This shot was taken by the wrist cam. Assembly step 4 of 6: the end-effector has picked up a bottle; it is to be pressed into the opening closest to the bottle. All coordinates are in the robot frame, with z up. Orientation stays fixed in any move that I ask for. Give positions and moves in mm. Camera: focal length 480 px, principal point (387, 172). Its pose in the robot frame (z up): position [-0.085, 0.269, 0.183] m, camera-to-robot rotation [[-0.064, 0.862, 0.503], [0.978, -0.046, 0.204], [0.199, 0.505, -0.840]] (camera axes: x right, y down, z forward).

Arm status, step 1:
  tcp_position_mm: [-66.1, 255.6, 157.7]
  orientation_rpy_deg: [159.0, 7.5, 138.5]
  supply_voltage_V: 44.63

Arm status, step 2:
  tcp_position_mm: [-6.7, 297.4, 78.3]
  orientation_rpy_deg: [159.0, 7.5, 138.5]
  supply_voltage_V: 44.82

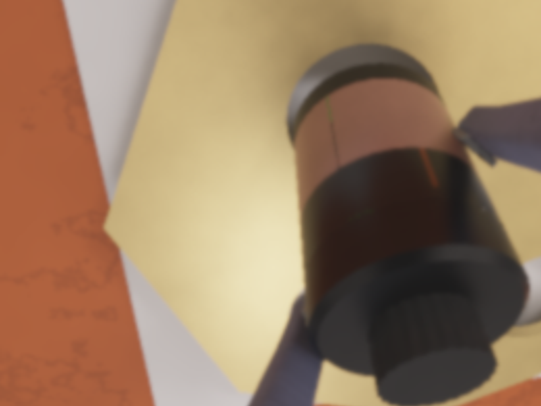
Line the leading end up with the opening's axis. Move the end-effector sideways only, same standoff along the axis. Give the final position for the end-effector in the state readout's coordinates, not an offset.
[-7.0, 296.8, 78.3]
